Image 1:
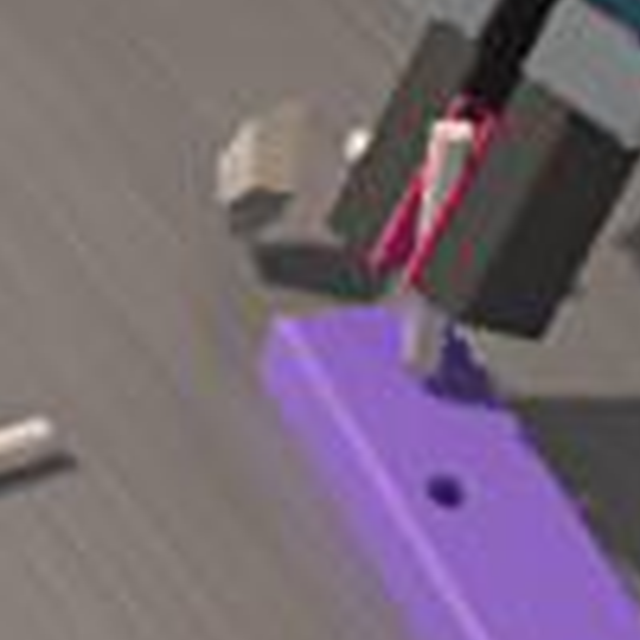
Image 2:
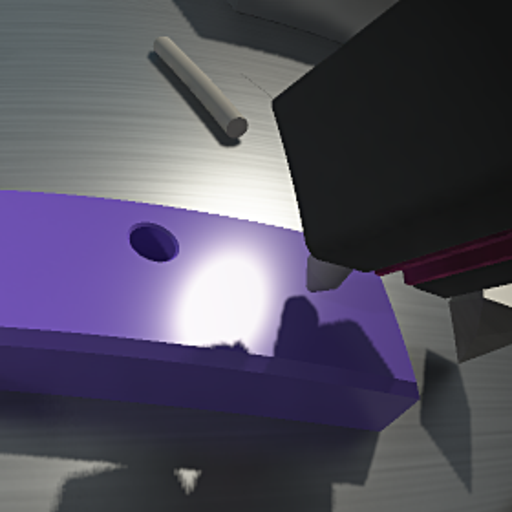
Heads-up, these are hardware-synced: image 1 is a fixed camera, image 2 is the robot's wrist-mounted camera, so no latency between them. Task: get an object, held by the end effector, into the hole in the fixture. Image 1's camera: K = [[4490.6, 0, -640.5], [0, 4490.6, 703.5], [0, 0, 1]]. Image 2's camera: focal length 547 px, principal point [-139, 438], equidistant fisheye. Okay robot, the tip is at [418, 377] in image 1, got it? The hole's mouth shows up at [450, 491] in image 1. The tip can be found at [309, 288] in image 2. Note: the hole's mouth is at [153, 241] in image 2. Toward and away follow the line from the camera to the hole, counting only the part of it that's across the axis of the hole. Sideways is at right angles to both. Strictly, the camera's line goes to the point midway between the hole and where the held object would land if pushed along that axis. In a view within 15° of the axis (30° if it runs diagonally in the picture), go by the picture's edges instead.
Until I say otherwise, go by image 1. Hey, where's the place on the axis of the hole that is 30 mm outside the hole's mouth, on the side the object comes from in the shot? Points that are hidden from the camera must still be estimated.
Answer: [511, 321]
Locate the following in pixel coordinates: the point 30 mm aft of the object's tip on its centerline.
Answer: [444, 186]
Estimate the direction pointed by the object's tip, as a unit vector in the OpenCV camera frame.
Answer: [0.02, 0.80, 0.60]
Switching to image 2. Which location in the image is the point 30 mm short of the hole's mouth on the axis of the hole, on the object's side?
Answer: [211, 17]
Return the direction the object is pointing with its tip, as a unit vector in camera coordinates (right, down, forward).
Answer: [-0.01, 0.45, 0.90]
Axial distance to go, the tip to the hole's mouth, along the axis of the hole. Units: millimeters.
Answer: 1.2 mm
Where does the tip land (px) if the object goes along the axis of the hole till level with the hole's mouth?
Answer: [305, 294]
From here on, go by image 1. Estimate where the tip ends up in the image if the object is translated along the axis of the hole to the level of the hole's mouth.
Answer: [416, 383]
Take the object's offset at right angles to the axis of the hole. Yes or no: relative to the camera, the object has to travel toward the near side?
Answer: Yes
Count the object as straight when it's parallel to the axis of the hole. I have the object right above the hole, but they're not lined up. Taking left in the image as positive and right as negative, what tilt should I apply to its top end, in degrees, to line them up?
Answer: -9°
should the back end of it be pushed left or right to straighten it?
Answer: right
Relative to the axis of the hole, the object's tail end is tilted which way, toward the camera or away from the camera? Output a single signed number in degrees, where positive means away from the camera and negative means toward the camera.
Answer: 6
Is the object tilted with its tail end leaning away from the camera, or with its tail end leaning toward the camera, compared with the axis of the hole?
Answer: away
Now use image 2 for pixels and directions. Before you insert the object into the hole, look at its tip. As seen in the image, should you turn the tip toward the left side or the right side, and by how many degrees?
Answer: The right side, 7 degrees
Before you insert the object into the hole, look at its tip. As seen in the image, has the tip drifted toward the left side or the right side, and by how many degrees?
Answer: The left side, 7 degrees
